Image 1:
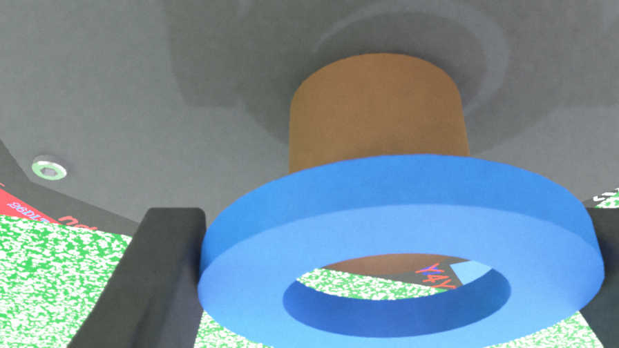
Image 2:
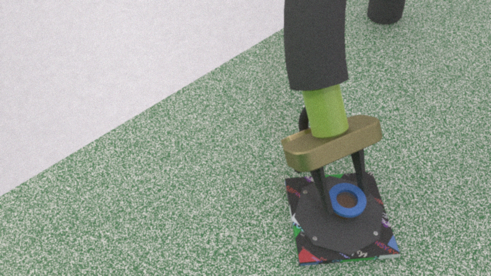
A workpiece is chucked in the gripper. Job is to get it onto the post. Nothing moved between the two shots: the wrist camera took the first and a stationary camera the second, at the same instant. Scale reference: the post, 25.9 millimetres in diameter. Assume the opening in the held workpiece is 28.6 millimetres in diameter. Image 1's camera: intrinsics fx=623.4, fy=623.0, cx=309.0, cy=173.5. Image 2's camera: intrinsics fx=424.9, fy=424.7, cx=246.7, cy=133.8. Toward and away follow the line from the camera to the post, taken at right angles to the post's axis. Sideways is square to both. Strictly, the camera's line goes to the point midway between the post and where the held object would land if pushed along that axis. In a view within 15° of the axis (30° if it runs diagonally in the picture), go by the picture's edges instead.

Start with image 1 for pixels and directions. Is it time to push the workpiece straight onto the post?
Yes. It's lined up and straight, so guide it straight on.
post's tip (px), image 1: (383, 241)
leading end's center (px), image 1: (391, 259)
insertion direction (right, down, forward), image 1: [0.00, -0.84, 0.54]
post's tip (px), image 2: (345, 202)
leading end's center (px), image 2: (346, 201)
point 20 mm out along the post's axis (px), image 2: (348, 194)
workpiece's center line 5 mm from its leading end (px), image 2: (347, 199)
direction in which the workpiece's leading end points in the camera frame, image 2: [0.01, 0.65, 0.76]
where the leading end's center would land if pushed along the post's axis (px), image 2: (346, 202)
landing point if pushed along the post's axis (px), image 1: (390, 241)
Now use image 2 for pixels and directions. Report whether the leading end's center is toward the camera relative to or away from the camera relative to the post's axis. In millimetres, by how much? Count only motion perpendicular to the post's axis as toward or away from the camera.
1 mm away
